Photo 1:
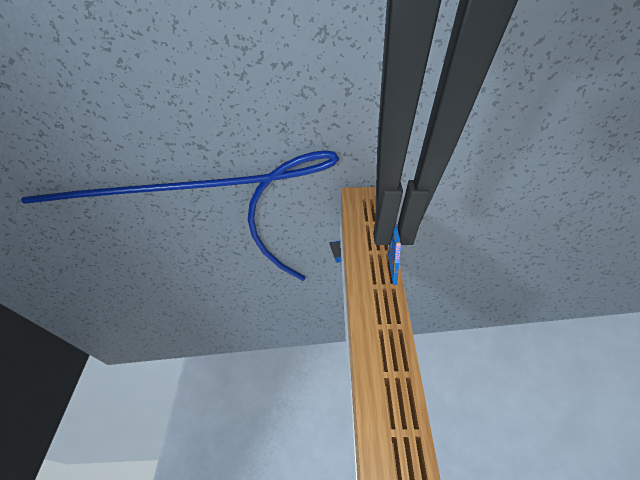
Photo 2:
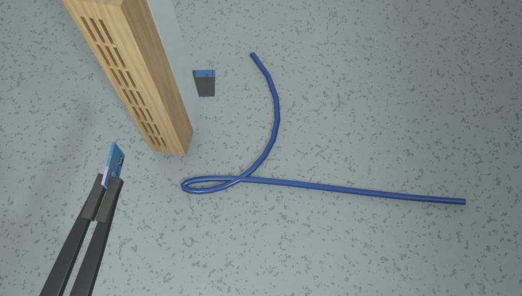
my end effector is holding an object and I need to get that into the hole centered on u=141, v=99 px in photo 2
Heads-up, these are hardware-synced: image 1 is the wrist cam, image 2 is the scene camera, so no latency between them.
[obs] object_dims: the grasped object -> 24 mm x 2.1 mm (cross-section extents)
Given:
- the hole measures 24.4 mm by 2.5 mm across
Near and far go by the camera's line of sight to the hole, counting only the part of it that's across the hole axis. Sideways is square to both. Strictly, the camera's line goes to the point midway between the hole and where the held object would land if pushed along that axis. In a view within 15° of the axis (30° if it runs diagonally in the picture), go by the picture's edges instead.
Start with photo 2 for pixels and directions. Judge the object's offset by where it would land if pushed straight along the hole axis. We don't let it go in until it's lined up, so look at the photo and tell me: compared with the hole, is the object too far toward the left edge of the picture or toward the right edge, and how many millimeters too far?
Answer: Toward the left edge, 3.8 mm
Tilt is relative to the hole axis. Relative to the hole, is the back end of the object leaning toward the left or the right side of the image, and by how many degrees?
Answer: Toward the right side, 4 degrees
